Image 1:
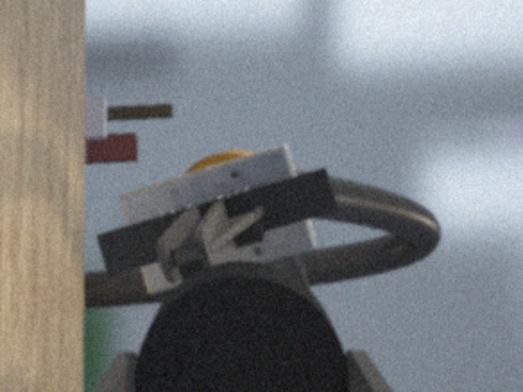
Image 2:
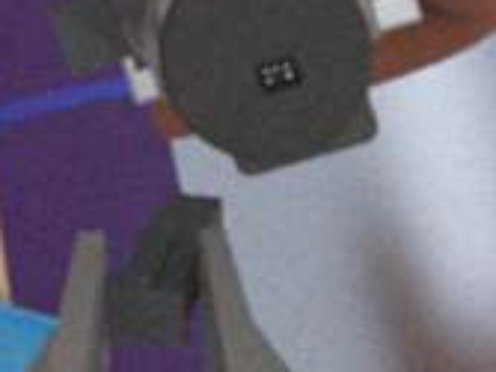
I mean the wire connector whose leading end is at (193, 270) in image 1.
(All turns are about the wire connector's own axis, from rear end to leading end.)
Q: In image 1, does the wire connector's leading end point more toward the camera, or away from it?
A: Toward
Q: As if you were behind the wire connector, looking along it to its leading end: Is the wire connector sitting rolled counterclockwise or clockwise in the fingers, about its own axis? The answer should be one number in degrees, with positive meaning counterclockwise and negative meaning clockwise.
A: 1
